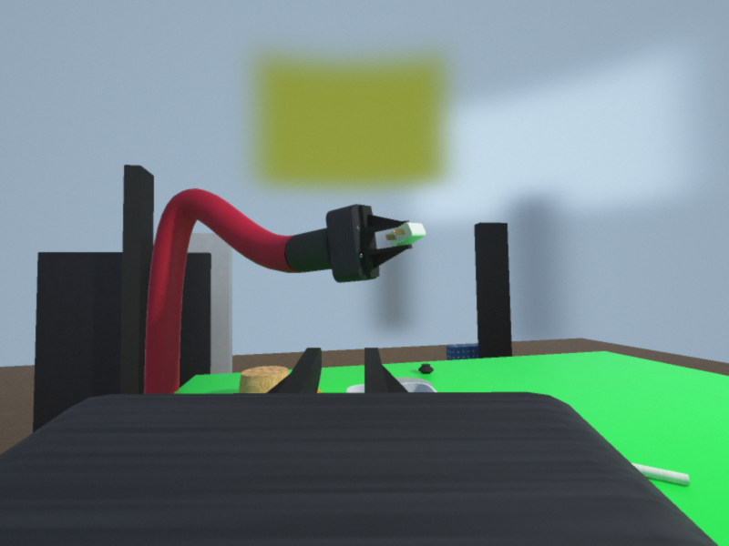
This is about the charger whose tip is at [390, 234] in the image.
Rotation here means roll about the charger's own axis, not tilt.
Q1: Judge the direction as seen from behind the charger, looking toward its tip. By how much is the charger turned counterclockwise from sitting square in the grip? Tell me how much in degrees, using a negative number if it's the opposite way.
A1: -19
